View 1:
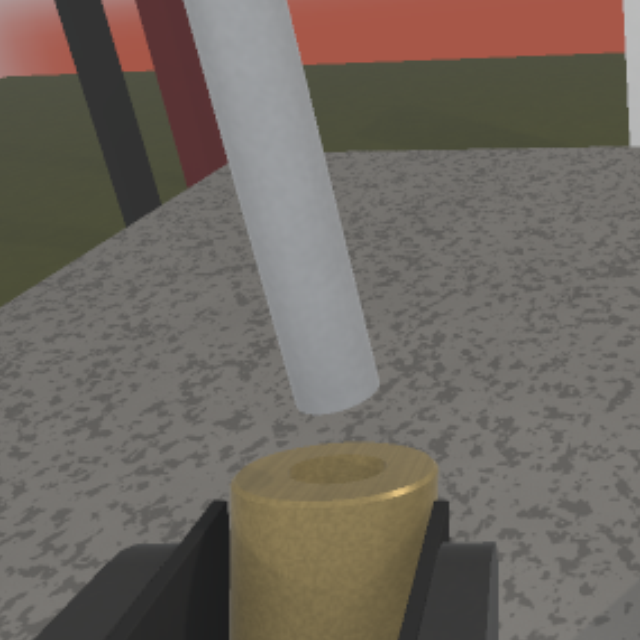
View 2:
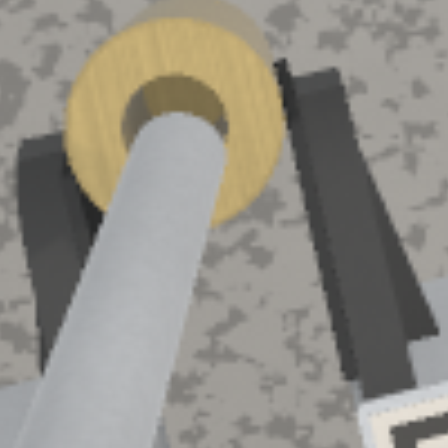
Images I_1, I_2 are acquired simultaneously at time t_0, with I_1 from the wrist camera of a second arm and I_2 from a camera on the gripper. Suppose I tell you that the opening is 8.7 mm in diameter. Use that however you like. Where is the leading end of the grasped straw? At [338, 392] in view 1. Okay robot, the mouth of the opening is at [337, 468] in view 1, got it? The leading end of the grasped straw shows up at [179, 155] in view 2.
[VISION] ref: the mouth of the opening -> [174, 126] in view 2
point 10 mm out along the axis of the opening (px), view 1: [338, 358]
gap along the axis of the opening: 7.2 mm
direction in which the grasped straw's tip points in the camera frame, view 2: [-0.01, -0.30, 0.95]
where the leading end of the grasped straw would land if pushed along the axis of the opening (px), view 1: [337, 473]
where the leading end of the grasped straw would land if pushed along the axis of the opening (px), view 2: [182, 142]
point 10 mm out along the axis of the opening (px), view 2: [169, 143]
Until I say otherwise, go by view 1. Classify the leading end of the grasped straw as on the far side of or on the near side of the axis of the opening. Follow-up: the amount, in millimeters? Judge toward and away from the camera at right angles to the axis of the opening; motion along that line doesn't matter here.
near side, 1.5 mm
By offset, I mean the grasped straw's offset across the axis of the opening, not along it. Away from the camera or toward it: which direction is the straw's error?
Toward the camera.
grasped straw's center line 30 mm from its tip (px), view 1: [250, 57]
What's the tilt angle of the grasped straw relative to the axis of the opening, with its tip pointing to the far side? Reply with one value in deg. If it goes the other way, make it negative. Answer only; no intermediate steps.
13
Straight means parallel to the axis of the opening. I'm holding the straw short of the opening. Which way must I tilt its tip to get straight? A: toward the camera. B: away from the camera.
A
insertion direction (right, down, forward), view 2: [-0.12, 0.00, 0.99]
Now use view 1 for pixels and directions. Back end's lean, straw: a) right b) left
b
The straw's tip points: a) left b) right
b
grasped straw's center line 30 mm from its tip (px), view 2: [108, 373]
